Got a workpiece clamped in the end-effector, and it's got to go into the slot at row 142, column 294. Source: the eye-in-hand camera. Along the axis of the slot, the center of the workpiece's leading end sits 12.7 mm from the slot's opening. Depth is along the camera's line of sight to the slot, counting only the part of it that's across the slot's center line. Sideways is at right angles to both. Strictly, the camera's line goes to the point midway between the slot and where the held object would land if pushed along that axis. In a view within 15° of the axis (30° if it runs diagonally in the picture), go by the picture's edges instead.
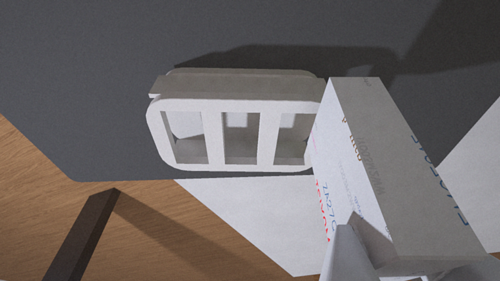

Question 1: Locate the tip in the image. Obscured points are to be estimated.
[337, 114]
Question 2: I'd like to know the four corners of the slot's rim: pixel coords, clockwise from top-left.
[281, 113], [321, 113], [304, 165], [272, 165]
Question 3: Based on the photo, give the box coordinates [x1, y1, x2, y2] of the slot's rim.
[272, 113, 321, 165]
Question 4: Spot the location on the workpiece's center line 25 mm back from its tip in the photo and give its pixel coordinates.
[350, 150]
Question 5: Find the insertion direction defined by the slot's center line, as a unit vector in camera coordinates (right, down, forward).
[0.00, -0.71, 0.70]
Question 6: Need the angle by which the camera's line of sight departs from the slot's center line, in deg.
46.7
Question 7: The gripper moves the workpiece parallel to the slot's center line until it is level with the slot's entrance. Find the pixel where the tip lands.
[331, 100]
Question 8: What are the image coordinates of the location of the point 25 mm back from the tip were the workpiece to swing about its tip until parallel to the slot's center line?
[352, 146]
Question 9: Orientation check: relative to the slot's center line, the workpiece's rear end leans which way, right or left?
Left
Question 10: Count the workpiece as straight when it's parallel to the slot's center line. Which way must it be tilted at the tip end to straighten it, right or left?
left
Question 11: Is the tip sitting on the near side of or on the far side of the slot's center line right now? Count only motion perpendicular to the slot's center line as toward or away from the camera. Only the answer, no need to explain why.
Near side
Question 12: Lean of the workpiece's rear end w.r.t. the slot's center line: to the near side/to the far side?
Far side
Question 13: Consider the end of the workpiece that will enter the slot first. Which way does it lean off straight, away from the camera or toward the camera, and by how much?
Toward the camera, 5.3°
